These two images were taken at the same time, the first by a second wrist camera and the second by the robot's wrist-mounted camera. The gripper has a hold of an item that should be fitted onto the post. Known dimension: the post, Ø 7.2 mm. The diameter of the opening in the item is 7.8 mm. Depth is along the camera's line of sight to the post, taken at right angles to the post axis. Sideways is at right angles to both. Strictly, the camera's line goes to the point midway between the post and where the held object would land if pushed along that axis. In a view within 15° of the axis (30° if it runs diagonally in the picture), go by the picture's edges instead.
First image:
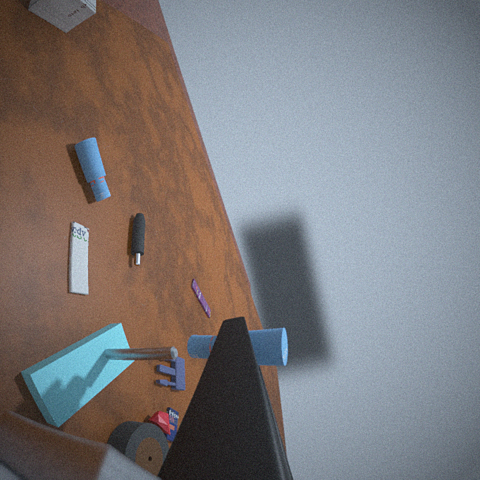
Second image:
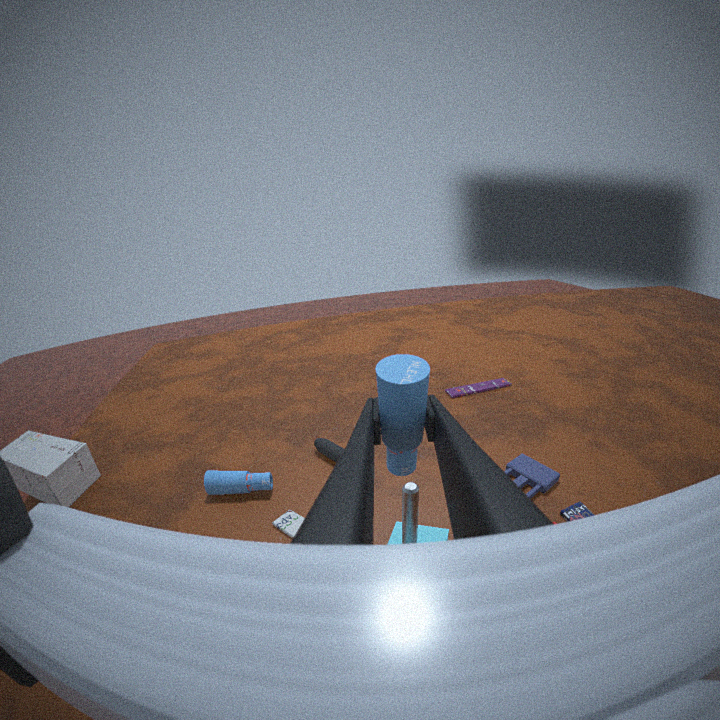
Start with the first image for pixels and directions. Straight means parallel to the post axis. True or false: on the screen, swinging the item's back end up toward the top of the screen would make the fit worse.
False

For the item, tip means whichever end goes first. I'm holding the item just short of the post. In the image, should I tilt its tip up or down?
Down

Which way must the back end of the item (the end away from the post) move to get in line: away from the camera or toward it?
Away from the camera

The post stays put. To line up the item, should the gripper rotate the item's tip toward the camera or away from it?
Rotate the tip 8° toward the camera.

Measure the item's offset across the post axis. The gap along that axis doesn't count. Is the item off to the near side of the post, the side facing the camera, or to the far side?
near

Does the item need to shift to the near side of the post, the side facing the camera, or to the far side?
far

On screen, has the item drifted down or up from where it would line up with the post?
Up

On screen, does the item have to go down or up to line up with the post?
Down

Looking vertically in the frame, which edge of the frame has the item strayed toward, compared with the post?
The top edge
